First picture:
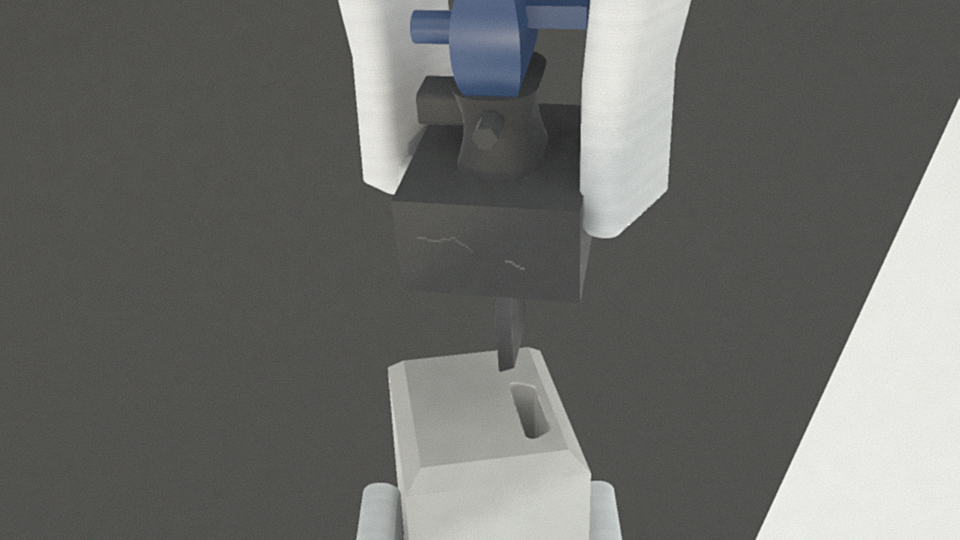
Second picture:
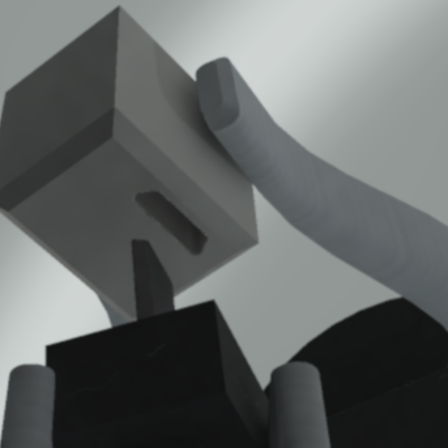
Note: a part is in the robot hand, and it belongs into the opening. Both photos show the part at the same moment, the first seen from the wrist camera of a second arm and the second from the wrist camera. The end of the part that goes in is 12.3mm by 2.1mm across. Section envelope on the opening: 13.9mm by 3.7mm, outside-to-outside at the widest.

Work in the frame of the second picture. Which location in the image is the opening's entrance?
(173, 221)
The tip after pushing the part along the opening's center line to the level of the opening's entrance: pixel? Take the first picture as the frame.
(514, 401)
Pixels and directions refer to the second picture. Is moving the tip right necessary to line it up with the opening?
yes
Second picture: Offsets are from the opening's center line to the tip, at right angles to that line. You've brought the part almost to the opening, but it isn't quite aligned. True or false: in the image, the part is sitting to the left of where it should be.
True
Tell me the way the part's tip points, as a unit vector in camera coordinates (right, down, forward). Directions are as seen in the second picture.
[-0.06, -0.68, 0.73]
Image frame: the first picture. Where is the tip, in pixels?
(513, 344)
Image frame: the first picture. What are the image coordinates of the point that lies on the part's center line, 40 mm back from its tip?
(500, 83)
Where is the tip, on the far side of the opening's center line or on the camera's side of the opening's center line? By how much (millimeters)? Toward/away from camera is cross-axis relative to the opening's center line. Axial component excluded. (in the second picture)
camera's side, 0.5 mm
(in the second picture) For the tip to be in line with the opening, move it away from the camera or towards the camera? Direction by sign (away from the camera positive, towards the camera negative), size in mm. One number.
0.5
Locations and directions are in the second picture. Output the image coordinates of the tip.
(153, 263)
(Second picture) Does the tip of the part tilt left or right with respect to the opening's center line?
left
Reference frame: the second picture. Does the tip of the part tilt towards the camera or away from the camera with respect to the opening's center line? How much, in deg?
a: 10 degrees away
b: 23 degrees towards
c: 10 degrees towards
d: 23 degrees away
c
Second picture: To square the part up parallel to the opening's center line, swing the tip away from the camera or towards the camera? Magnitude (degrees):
away, 10 degrees
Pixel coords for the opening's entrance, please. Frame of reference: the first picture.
(529, 408)
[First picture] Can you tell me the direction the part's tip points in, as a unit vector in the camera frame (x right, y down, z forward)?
[0.06, 0.80, 0.60]
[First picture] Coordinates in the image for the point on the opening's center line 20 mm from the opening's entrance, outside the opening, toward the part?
(528, 284)
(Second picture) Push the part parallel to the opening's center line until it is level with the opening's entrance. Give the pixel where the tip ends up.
(153, 218)
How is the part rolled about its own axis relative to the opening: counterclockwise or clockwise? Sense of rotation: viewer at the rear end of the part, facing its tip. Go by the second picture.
clockwise
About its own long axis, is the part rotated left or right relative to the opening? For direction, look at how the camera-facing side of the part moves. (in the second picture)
right
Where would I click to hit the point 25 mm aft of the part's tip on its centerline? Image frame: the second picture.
(167, 423)
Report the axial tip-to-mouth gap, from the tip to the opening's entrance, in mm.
9.7 mm
